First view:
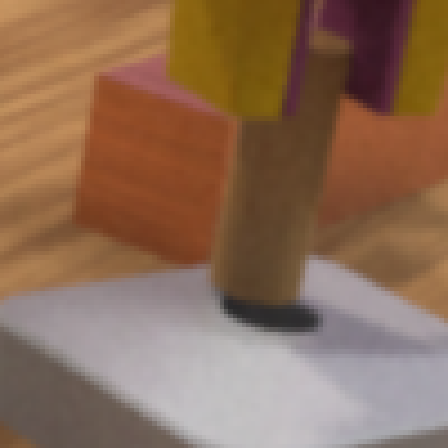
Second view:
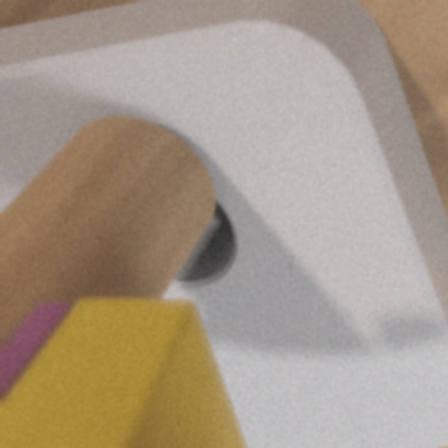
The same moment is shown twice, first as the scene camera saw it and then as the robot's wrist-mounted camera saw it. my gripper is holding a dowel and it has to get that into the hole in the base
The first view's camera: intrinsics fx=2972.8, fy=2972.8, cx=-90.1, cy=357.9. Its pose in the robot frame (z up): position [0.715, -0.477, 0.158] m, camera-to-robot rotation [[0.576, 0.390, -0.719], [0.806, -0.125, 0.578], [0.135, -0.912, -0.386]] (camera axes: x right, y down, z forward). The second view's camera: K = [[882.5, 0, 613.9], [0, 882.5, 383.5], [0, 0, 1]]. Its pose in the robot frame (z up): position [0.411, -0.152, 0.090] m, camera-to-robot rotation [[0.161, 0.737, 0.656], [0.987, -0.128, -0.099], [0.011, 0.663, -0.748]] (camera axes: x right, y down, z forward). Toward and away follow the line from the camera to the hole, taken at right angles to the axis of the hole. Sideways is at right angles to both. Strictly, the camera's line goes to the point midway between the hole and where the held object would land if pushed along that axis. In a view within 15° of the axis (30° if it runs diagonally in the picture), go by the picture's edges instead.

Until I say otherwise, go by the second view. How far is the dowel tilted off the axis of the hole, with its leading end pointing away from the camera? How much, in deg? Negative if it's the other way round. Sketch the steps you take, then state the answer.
If it were straight, the dowel would be seen about 38° from end-on
It's seen about 38° from end-on
Its rear end leans 38 - 38 = 0°
So: 0
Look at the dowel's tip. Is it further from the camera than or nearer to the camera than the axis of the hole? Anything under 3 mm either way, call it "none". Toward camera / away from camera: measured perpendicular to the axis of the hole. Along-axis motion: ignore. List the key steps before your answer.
The second view: leading end at (143, 181), hole at (162, 229)
The first view: leading end at (254, 285), hole at (271, 312)
Let g be the gap along the axis, d the offset away from the second view's camera, and s the offset to the right in the second view
s ≈ -3.7 mm
In the second view it looks -2.9 mm out along the axis: 0.64 g + 0.76 d + 0.02 s = -2.9
In the first view it looks 3.2 mm out along the axis: 0.94 g - 0.35 d - 0.05 s = 3.2
Solving: g = 1.4 mm, d = -4.9 mm
So: Nearer
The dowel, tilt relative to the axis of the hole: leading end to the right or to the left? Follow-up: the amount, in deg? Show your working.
Leading end at (143, 181)
10 mm back along its center line: (98, 239)
If it were straight, that would be at (97, 239)
The difference has a component of 1.5 px to the right
At about 13.58 px/mm, that's 1.5 / 13.58 = 0.1 mm
Its rear end leans asin(0.1 / 10) = 1° that way, so its leading end points to the left
So: Left, 1 degree
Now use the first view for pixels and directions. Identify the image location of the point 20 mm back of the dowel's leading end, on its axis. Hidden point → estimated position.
(282, 149)
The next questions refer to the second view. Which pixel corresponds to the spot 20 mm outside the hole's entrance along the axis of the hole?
(71, 358)
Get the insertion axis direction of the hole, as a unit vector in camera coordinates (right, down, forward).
[-0.01, -0.66, 0.75]
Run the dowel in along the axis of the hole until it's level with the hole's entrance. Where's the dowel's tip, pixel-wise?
(149, 173)
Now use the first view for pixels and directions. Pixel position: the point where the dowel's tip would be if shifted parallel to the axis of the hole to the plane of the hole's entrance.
(252, 294)
